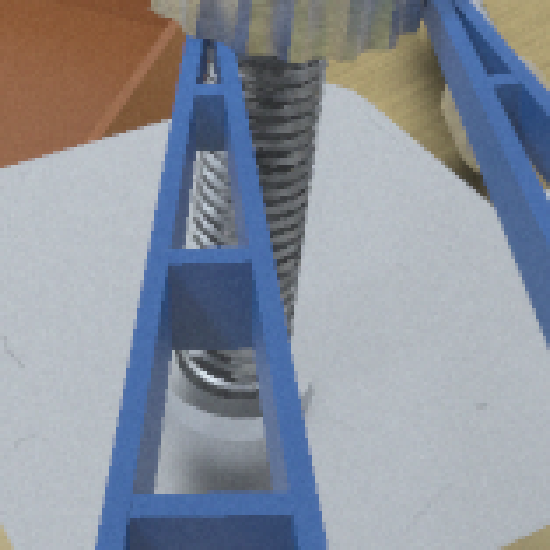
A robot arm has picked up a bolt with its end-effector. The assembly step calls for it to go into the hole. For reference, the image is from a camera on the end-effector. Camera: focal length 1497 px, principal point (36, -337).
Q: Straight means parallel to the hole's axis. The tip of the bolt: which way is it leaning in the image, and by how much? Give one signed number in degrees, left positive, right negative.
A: 3°
